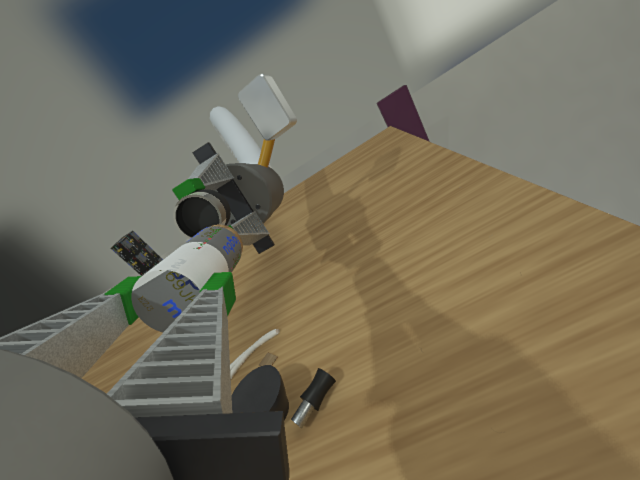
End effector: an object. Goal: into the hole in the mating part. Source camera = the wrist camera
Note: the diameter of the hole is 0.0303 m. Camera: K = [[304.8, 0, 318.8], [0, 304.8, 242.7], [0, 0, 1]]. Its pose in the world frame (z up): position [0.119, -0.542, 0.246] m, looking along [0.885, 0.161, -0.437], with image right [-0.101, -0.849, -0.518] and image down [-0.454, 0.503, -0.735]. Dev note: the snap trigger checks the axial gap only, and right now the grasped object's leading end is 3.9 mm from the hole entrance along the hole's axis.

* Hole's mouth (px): (197, 218)
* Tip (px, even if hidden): (222, 244)
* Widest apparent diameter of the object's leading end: 41 px
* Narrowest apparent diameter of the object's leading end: 37 px
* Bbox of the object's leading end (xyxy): [201, 225, 242, 262]
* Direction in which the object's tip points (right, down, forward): [-0.01, -0.32, 0.95]
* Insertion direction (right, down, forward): [-0.01, -0.32, 0.95]
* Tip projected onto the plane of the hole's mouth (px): (223, 242)
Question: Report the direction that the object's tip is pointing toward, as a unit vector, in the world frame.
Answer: [0.98, 0.00, -0.18]
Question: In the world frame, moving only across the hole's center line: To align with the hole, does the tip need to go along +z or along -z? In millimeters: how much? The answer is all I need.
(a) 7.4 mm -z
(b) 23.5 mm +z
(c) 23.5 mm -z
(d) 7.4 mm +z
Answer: b
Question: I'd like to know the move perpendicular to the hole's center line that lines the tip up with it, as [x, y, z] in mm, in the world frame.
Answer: [4.2, 4.6, 23.5]
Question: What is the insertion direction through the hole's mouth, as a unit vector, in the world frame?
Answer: [0.98, 0.00, -0.18]
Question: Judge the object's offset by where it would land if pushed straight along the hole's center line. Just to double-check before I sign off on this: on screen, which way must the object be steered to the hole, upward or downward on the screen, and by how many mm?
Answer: Upward, 17.8 mm
